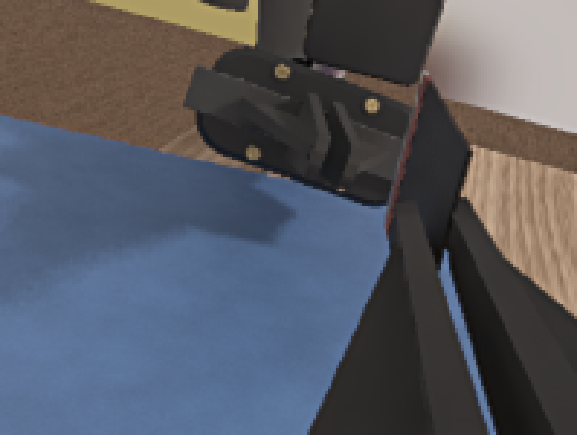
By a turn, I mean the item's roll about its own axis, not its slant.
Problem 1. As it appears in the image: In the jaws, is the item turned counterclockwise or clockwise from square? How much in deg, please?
clockwise, 19°
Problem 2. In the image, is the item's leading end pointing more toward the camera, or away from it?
away
